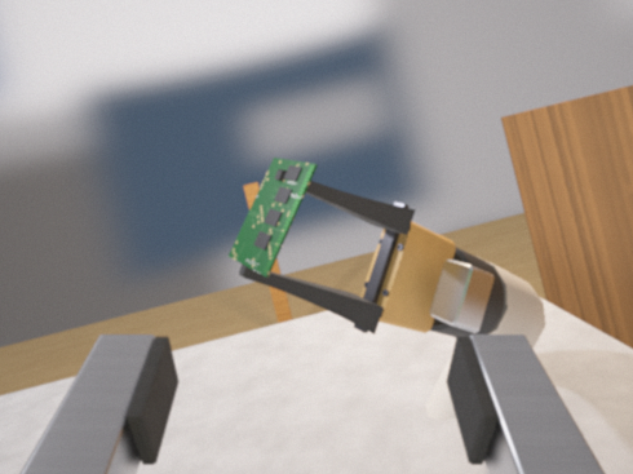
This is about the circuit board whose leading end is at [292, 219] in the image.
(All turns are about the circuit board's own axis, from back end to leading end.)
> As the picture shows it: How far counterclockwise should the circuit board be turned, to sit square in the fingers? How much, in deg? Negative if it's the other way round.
5
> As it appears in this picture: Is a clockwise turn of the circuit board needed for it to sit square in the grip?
no
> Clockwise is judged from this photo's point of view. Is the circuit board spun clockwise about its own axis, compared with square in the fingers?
yes
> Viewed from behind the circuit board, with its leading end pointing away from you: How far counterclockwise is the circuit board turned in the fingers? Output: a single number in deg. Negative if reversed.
5
